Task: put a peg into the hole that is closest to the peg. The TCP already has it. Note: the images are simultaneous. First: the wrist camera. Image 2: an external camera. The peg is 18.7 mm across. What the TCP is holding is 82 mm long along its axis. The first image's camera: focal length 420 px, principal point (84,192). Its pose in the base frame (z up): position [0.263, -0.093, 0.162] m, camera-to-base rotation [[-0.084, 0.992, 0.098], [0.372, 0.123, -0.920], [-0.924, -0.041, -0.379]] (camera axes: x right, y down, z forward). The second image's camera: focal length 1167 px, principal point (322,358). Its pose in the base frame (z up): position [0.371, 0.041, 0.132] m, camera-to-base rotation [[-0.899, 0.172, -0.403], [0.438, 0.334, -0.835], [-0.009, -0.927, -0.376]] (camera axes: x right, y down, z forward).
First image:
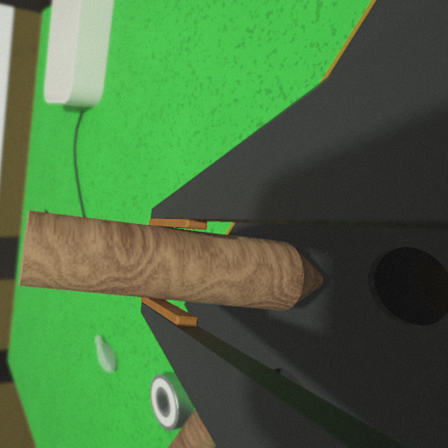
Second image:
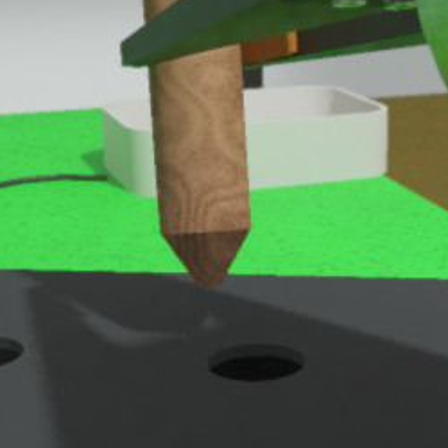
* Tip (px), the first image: (316,279)
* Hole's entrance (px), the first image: (407,285)
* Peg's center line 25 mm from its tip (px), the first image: (234,270)
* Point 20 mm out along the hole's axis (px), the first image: (353,289)
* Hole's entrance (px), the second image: (256,361)
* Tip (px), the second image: (209,285)
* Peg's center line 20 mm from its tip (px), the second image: (202,186)
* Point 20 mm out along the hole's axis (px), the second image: (253,264)
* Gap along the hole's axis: 11 mm
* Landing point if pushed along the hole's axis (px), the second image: (212,338)
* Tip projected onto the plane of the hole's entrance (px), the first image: (345,277)
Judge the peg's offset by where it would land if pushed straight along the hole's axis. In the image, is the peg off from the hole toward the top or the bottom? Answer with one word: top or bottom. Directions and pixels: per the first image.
top
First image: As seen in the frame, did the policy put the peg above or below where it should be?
Above
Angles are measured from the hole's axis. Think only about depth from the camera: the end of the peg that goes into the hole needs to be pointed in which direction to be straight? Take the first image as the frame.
Away from the camera
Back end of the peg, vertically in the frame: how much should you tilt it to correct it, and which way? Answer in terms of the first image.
8°, down
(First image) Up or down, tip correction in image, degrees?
Up 8°
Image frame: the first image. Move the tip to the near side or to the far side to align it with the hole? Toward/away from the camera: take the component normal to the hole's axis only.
Near side
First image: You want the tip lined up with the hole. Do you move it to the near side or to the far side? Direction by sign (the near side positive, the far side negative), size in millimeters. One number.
16
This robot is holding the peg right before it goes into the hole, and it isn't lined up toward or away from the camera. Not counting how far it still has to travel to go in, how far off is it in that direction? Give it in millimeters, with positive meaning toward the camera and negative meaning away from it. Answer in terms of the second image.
-14 mm
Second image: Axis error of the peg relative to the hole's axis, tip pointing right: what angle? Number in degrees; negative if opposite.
1
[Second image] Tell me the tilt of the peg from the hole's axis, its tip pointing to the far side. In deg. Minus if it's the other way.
-14
